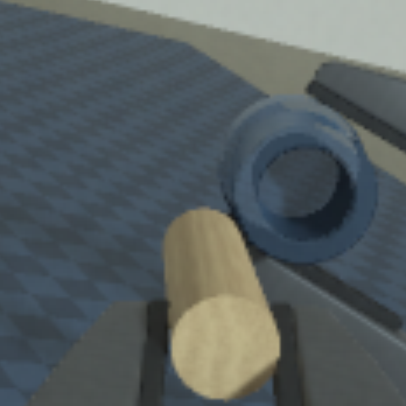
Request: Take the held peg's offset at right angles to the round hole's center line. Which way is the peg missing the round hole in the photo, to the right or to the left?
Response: It's missing it to the left.

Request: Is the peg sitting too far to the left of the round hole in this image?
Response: Yes

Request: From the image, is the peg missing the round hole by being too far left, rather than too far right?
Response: Yes

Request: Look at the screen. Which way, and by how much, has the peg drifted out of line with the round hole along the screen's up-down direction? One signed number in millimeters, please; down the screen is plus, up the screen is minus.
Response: +6.9 mm

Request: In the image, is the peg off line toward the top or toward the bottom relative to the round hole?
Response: Toward the bottom

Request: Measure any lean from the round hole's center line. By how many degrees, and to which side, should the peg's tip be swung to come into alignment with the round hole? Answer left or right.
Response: 2 degrees, right
